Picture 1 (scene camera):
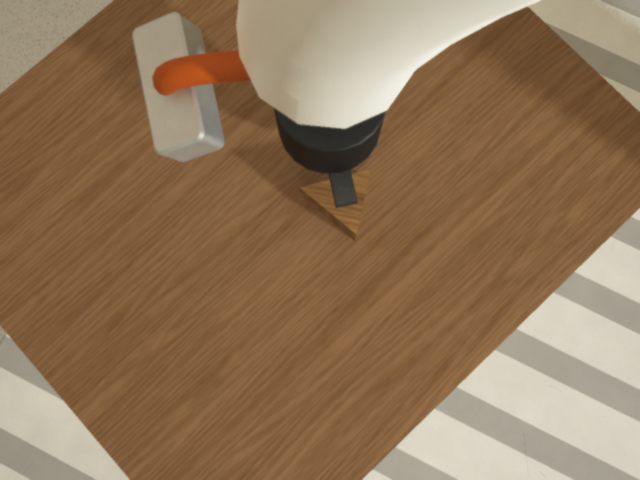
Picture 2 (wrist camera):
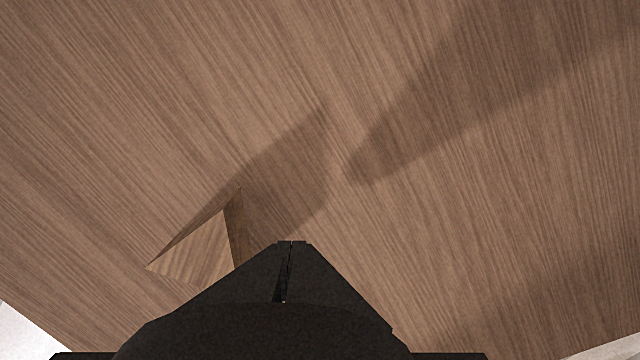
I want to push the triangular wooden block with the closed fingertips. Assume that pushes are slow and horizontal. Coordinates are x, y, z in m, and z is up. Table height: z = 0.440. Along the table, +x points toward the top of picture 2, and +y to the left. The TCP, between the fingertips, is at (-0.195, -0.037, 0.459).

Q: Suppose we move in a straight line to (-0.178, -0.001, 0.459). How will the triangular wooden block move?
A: It slides, and turns counterclockwise by about 40° (seen from above).

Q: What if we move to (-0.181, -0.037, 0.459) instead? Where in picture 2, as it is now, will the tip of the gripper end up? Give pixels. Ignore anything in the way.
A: (290, 222)

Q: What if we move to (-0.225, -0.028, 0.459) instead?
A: (277, 301)
